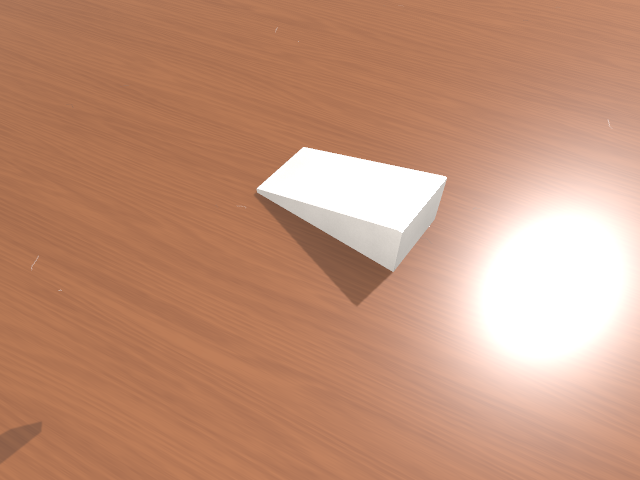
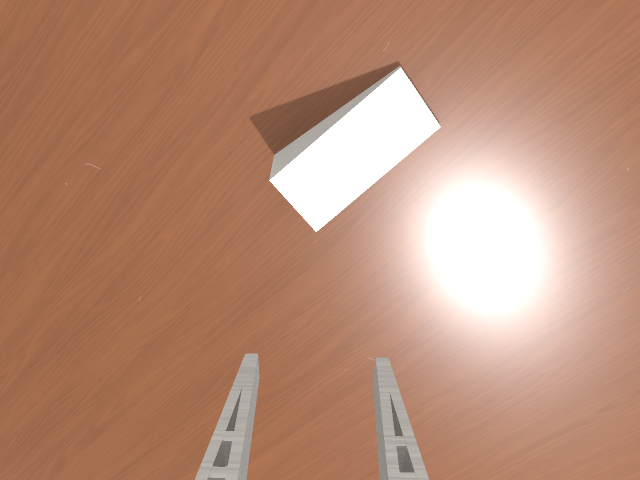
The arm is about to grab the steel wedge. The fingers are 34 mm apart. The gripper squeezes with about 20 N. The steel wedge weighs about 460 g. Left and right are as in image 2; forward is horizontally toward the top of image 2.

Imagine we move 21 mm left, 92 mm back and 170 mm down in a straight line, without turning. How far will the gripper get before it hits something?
All the way
